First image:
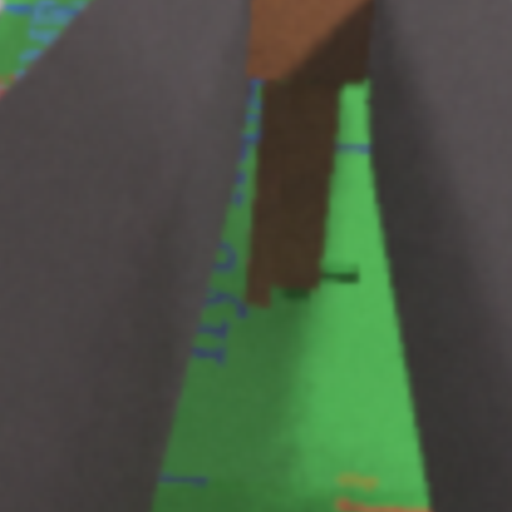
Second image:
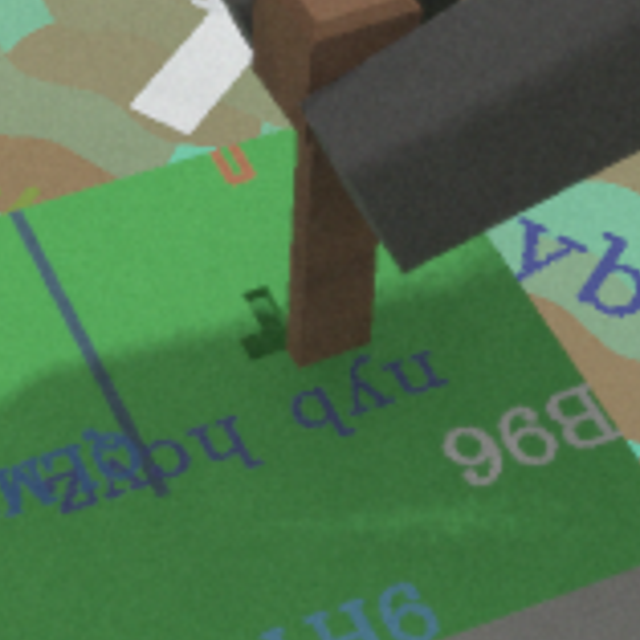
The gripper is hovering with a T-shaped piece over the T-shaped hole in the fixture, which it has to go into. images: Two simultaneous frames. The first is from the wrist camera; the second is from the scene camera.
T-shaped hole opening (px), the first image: (322, 270)
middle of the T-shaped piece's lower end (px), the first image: (282, 280)
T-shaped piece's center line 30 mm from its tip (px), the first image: (307, 36)
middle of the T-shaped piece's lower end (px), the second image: (316, 330)
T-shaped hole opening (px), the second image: (271, 318)
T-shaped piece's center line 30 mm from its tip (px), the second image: (331, 83)
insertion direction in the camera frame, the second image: [-0.04, 0.76, 0.65]
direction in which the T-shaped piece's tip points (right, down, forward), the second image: [-0.02, 0.79, 0.61]
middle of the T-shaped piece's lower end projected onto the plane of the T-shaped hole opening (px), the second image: (315, 340)
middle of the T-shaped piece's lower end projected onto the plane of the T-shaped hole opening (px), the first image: (282, 289)
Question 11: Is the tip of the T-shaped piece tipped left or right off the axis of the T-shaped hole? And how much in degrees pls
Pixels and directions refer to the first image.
left, 3°
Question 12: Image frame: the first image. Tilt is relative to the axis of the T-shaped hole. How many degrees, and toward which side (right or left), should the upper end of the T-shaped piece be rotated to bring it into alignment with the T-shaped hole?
3° to the left
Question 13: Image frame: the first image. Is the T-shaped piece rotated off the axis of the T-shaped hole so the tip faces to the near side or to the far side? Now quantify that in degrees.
0°
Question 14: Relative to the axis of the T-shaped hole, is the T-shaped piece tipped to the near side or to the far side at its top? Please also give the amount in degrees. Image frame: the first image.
0°
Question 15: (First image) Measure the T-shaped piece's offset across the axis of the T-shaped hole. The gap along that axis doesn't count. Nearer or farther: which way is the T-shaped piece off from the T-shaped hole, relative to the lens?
Nearer
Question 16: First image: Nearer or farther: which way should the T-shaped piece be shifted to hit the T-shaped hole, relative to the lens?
Farther
